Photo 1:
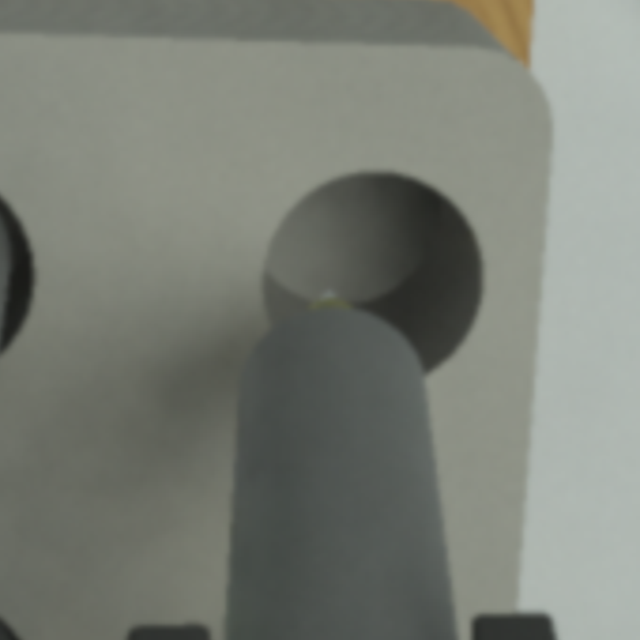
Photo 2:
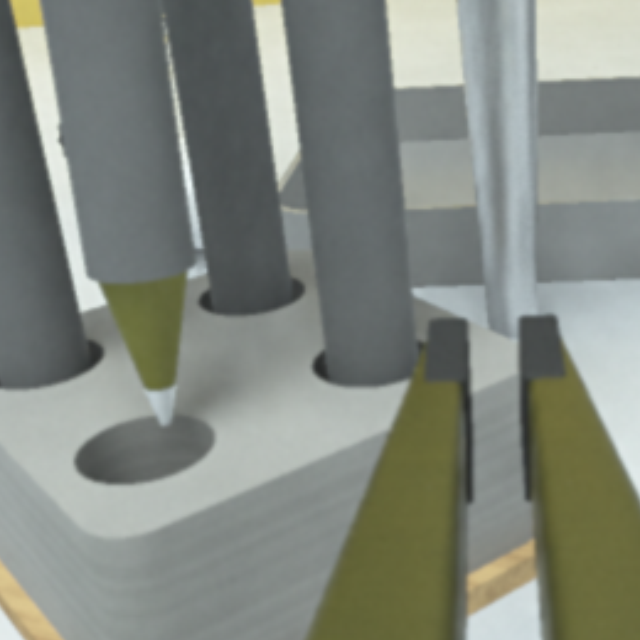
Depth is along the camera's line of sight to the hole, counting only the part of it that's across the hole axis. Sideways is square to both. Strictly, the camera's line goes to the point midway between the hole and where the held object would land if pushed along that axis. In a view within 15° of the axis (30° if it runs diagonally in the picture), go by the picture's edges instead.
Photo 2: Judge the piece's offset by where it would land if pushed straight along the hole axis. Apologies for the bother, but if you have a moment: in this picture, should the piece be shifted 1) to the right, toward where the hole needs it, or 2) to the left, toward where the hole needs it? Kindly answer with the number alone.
2
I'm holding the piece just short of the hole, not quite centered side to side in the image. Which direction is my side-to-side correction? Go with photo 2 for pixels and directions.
Leftward.
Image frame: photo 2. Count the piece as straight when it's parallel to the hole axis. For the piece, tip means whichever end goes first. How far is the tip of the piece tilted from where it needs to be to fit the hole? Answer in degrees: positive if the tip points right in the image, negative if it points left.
-2°
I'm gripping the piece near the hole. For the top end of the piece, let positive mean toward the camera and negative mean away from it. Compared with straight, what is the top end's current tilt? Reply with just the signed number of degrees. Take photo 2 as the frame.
-6
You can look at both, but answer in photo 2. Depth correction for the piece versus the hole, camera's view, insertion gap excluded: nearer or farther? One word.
nearer
